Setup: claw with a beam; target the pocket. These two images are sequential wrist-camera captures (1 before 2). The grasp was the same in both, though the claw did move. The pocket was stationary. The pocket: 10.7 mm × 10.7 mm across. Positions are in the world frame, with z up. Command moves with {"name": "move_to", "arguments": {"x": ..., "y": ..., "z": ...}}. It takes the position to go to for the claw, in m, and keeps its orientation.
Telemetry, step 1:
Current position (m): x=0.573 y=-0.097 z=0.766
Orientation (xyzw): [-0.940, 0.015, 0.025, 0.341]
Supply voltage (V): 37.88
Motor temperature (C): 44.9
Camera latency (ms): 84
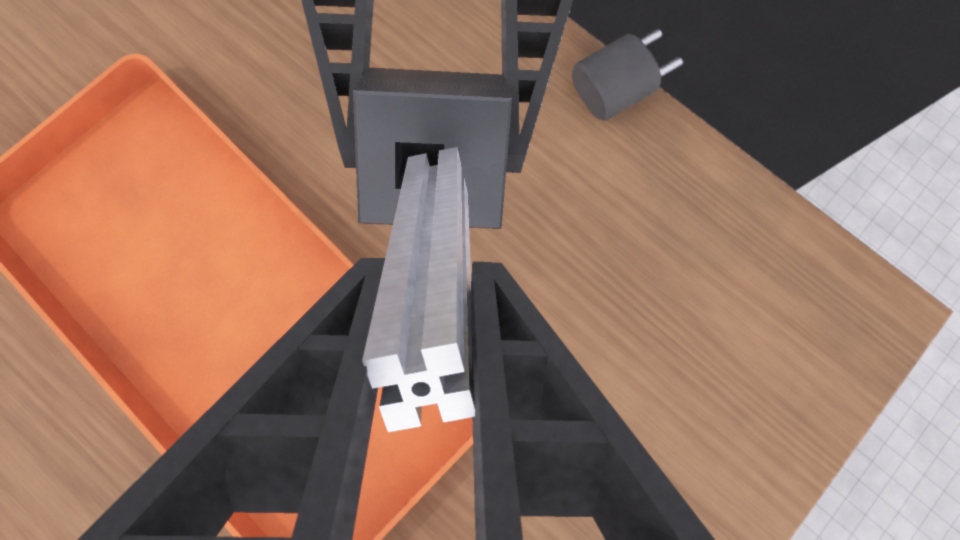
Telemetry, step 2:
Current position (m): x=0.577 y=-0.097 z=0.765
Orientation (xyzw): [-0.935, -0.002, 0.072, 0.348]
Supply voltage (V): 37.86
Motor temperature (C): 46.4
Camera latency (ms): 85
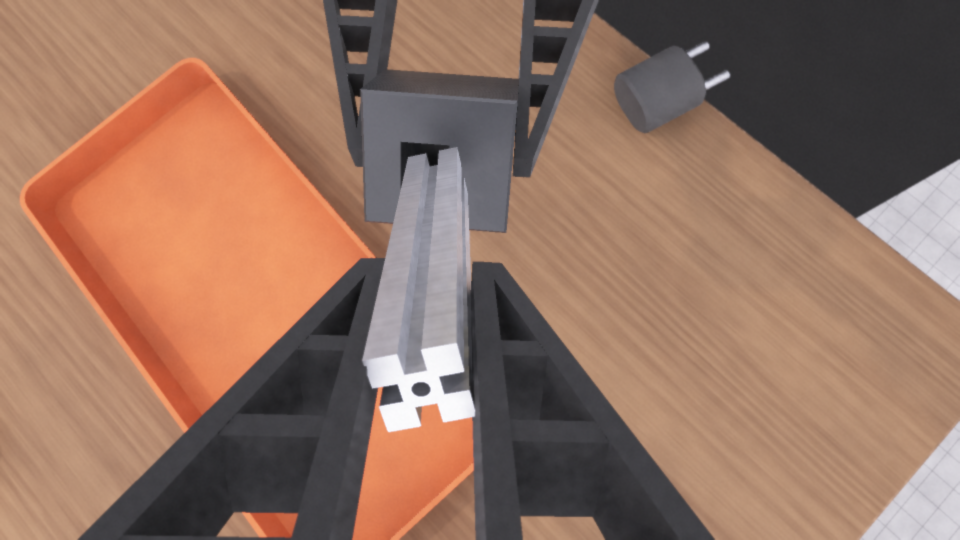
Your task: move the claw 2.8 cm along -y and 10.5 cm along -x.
{"name": "move_to", "arguments": {"x": 0.472, "y": -0.125, "z": 0.765}}

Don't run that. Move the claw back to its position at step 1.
{"name": "move_to", "arguments": {"x": 0.573, "y": -0.097, "z": 0.766}}
